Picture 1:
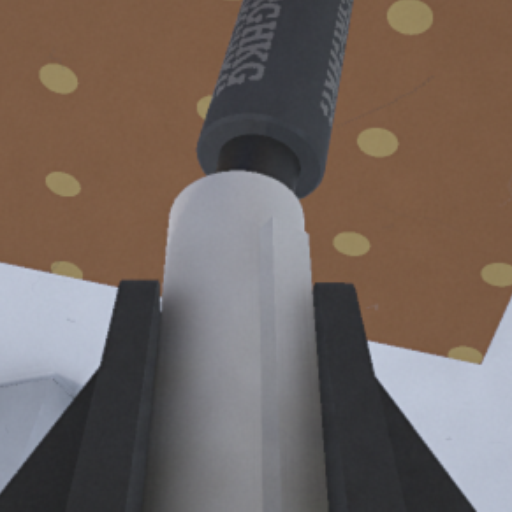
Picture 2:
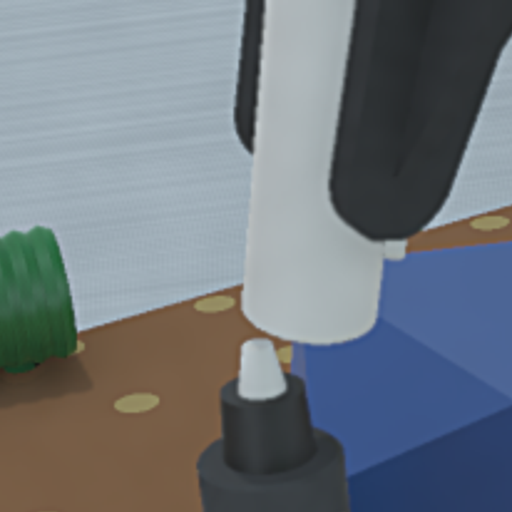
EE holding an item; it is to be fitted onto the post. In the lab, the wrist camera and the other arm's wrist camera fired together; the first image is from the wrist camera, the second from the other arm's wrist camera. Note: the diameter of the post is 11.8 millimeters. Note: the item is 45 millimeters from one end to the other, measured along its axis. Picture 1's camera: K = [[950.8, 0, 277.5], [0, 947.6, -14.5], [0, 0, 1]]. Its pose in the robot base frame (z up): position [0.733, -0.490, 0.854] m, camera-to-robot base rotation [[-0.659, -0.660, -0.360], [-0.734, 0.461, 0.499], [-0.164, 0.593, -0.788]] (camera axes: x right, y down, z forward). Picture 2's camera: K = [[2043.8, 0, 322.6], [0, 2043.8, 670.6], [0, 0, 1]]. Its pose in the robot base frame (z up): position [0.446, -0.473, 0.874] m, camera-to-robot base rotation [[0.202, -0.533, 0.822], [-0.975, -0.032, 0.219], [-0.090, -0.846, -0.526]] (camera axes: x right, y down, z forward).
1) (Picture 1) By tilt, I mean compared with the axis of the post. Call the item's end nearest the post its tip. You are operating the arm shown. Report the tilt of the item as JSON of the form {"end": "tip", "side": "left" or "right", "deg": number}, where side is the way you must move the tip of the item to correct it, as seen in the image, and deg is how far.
{"end": "tip", "side": "right", "deg": 9.8}
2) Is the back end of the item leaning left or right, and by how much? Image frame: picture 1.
Right, 9.8°
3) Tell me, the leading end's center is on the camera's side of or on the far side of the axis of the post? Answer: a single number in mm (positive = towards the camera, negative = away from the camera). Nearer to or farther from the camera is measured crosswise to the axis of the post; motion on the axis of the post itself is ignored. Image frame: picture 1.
7.7
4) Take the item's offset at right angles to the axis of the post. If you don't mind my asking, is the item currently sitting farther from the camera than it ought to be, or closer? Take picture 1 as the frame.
closer
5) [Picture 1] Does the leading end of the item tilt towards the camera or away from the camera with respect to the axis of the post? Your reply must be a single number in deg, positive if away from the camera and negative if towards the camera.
7.2
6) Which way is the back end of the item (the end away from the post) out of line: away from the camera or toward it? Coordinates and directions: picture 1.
Toward it
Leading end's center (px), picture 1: (236, 219)
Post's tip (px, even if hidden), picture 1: (239, 246)
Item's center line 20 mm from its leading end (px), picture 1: (235, 357)
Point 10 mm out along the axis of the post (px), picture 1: (223, 313)
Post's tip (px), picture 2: (257, 344)
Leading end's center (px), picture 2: (308, 312)
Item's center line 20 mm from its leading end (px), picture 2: (324, 158)
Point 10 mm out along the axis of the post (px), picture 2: (248, 266)
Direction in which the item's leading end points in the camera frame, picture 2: [-0.10, 0.79, 0.61]
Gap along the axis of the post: 1.8 mm
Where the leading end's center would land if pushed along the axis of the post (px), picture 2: (310, 326)
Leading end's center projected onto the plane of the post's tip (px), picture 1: (239, 207)
